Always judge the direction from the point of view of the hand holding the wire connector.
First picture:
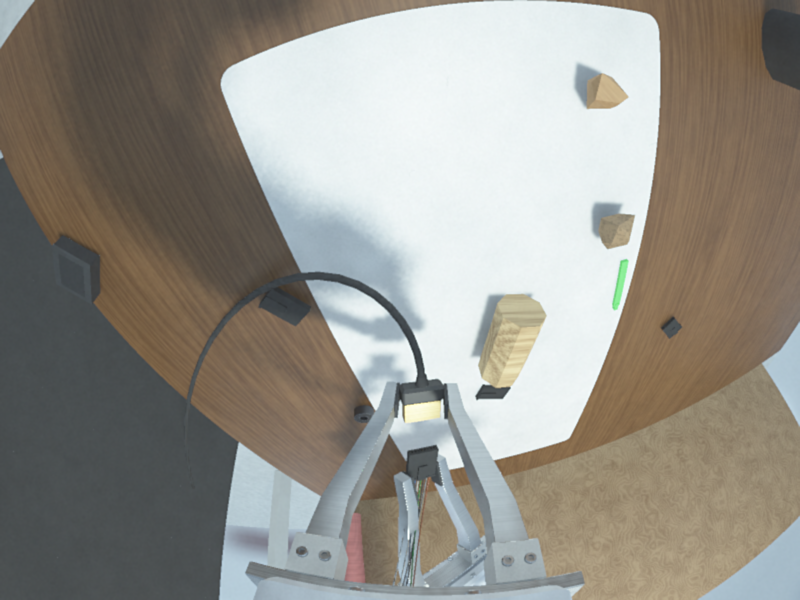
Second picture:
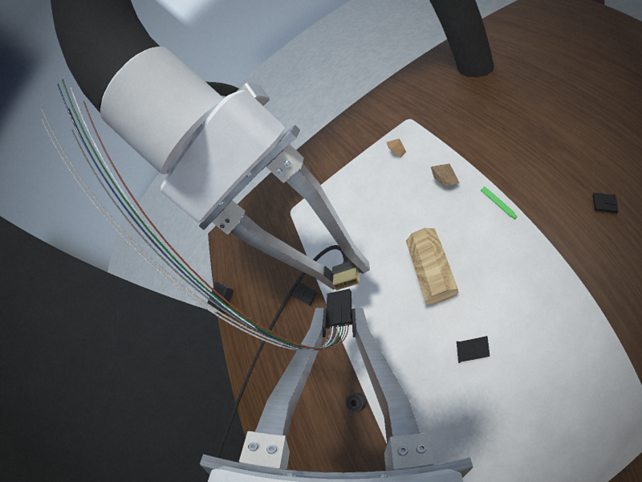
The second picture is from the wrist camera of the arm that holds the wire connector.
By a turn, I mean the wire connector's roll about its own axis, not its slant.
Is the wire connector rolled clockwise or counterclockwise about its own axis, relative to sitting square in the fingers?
counterclockwise
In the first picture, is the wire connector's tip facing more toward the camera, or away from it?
toward
